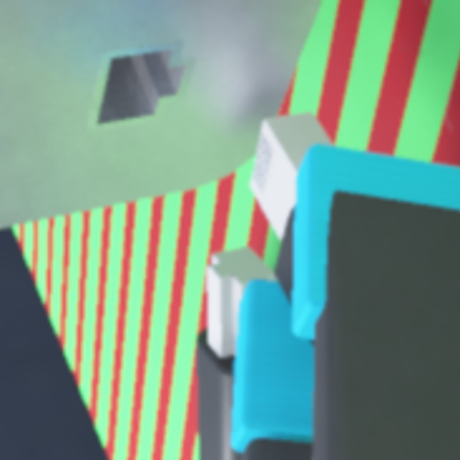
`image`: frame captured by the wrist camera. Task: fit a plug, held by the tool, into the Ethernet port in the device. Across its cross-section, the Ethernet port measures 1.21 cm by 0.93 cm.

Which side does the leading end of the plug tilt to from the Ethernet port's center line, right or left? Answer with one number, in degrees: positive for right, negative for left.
-4

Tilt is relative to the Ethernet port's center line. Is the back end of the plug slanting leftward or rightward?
It slants rightward.

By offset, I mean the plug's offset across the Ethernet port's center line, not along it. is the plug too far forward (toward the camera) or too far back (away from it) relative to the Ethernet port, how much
too far back, 21.1 mm

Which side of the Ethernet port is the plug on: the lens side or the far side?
the far side

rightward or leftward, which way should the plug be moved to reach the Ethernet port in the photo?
leftward

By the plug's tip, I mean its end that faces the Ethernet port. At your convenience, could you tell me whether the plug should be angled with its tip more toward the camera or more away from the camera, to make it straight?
Toward

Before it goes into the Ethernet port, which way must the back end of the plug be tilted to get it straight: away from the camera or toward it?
The back end must be tilted 11° away from the camera.
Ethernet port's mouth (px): [133, 87]
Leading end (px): [279, 147]
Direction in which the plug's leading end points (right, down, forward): [-0.45, -0.62, 0.64]
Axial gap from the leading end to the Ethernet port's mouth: 3.2 mm
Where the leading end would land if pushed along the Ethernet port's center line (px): [270, 128]
